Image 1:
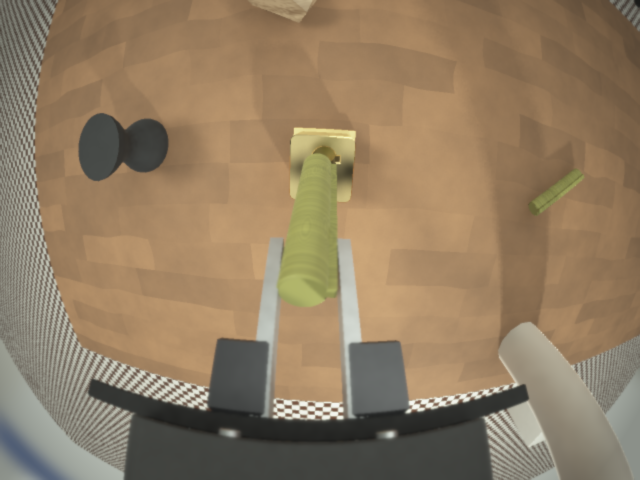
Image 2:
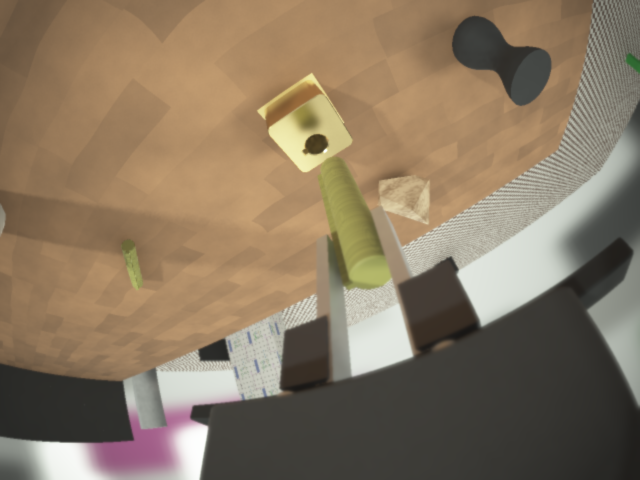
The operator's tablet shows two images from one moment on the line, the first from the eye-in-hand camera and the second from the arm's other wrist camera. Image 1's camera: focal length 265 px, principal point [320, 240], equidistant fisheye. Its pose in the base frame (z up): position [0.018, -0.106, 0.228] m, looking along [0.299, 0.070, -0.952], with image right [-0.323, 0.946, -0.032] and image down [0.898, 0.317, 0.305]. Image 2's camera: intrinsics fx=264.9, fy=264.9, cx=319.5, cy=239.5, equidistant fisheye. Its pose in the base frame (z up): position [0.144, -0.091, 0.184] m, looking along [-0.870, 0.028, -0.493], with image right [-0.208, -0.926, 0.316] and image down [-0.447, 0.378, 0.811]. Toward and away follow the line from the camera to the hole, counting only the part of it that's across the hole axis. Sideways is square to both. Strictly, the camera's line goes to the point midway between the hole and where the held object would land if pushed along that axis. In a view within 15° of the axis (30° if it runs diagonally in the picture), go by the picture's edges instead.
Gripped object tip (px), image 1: [317, 165]
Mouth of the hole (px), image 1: [323, 158]
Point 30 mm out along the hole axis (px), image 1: [322, 166]
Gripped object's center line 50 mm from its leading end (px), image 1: [311, 216]
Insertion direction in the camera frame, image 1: [0.04, -0.45, 0.89]
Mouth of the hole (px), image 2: [316, 144]
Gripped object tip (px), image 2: [333, 168]
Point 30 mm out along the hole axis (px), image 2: [328, 168]
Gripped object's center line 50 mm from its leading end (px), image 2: [350, 211]
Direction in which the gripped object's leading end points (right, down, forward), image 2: [-0.11, -0.62, 0.78]
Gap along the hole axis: 32.1 mm
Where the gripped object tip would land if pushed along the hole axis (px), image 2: [320, 143]
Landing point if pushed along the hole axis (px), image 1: [319, 157]

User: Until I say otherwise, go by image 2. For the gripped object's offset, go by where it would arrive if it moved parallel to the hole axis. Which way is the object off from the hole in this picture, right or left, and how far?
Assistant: Right, 3.0 mm

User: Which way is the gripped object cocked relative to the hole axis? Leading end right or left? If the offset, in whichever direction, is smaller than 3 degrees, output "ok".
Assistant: ok

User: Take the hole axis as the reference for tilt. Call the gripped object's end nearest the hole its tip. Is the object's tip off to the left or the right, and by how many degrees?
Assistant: The right, 2°

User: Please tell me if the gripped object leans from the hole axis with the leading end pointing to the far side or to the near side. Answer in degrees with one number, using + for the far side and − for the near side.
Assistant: 14

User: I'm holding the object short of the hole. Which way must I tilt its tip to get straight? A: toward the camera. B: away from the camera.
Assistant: A
